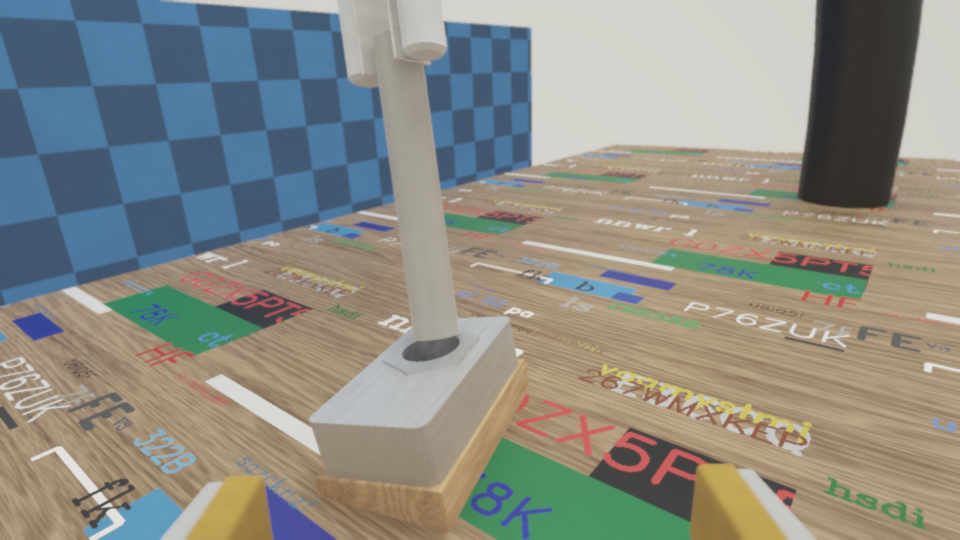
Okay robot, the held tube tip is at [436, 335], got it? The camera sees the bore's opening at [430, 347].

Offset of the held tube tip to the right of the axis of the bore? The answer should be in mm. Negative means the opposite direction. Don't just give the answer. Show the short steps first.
Tip at [436, 335], bore at [430, 347]
Gap along the axis ≈ 2.2 mm
Pushed straight in, it lands at [438, 341]
Its miss has a component of 8.6 px to the right
Scale that way ≈ 2.65 px/mm
Offset = 8.6 / 2.65 = 3.2 mm
Final answer: 3.2
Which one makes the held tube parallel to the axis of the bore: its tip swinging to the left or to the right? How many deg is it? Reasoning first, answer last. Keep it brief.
Tip at [436, 335]
50 mm back along its center line: [419, 206]
If it were straight, that would be at [407, 209]
The difference has a component of 13.1 px to the right
At about 2.72 px/mm, that's 13.1 / 2.72 = 4.8 mm
Its back end leans asin(4.8 / 50) = 6° that way, so its tip points to the left
Final answer: right, 6 degrees
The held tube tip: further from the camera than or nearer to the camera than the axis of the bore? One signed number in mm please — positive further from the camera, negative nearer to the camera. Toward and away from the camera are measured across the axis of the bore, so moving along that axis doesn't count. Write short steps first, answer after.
Tip at [436, 335], bore at [430, 347]
Gap along the axis ≈ 2.2 mm
Pushed straight in, it lands at [438, 341]
Its miss has a component of 4.7 px further from the camera
Scale that way ≈ 1.0 px/mm
Offset = 4.7 / 1.0 = 4.7 mm
Final answer: 4.7
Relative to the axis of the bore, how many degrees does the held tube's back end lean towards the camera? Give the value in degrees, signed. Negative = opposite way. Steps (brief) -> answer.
If it were straight, the held tube would be seen about 68° from end-on
It's seen about 81° from end-on
Its back end leans 81 - 68 = 13° further from the camera, so its tip points nearer to the camera
Final answer: -13
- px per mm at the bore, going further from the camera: 1.0
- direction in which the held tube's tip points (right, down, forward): [0.13, 0.99, 0.05]
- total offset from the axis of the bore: 5.7 mm
